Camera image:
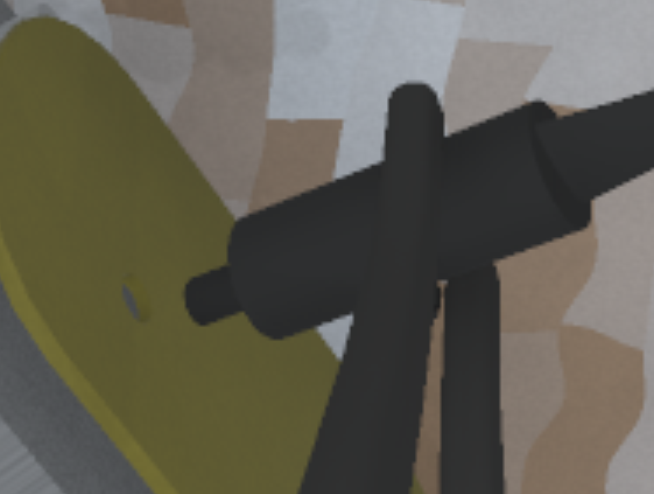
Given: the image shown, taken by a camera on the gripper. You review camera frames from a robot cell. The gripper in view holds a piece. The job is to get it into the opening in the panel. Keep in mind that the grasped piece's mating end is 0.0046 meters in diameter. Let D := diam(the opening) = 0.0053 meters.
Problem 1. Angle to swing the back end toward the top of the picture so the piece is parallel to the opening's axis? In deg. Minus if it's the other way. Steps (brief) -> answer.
Leading end at (197, 302)
30 mm back along its center line: (466, 199)
If it were straight, that would be at (467, 165)
The difference has a component of 29.0 px toward the bottom of the picture
At about 11.25 px/mm, that's 29.0 / 11.25 = 2.6 mm
Its back end leans asin(2.6 / 30) = 5° that way, so its leading end points toward the top of the picture
=> +5

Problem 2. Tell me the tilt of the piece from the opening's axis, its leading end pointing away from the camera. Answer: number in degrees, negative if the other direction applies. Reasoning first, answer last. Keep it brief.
If it were straight, the piece would be seen about 66° from end-on
It's seen about 58° from end-on
Its back end leans 66 - 58 = 8° nearer to the camera, so its leading end points further from the camera
=> +8

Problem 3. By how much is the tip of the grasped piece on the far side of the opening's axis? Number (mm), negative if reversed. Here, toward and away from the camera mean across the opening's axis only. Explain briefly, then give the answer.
Leading end at (197, 302), opening at (136, 298)
Gap along the axis ≈ 7.1 mm
Pushed straight in, it lands at (136, 333)
Its miss has a component of 13.7 px nearer to the camera
Scale that way ≈ 4.6 px/mm
Offset = 13.7 / 4.6 = 3.0 mm
=> -3.0

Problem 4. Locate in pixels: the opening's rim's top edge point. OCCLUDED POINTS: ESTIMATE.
(126, 273)

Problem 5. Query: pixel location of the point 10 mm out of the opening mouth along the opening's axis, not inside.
(221, 254)

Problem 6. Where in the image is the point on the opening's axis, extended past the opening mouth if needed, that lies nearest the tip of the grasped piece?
(196, 267)
